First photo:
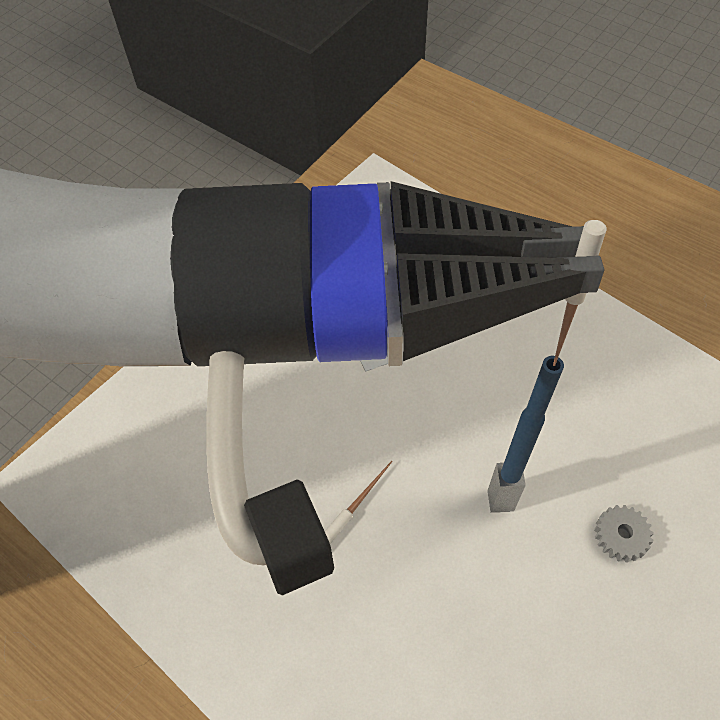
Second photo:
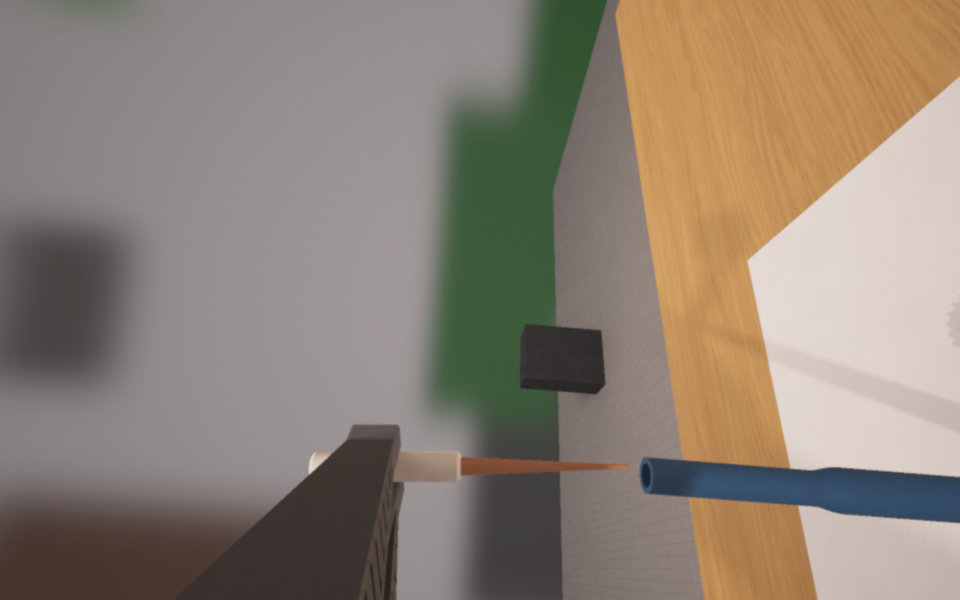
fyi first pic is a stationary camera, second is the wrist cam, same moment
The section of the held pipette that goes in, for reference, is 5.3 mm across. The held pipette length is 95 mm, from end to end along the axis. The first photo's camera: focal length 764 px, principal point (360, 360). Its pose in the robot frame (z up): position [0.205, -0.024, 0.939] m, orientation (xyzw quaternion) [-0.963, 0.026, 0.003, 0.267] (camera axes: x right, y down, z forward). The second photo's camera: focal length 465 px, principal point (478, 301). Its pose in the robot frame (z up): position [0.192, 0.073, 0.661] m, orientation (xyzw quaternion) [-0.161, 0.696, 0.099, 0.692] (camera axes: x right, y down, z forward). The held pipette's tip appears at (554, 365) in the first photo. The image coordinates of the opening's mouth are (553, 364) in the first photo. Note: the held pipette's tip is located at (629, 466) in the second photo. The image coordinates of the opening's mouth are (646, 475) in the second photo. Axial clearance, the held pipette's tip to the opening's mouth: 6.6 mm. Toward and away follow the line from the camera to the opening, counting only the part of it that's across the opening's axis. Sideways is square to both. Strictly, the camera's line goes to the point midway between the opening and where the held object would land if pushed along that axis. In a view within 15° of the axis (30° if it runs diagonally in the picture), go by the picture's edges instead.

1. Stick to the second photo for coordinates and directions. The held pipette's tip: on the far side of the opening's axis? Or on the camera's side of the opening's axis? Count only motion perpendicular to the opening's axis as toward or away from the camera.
camera's side

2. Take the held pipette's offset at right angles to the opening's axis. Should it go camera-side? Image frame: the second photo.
No.

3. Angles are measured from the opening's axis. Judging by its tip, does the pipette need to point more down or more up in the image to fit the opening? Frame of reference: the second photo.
down

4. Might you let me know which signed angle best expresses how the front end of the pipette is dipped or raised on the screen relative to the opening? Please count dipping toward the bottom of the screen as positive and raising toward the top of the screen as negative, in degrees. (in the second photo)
-4°

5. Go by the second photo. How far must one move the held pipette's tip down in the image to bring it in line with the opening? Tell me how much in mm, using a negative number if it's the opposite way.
+2.1

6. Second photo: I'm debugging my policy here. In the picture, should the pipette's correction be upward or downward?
Downward

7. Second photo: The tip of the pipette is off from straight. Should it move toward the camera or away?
away

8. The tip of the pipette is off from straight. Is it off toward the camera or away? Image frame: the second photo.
toward
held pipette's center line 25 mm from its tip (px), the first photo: (563, 334)
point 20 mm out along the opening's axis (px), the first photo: (561, 343)
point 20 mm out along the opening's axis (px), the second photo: (581, 470)
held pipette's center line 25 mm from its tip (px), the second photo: (546, 466)
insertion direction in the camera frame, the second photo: [1.00, 0.09, 0.02]
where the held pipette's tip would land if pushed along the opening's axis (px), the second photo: (650, 468)
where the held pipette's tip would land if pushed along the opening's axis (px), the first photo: (551, 371)
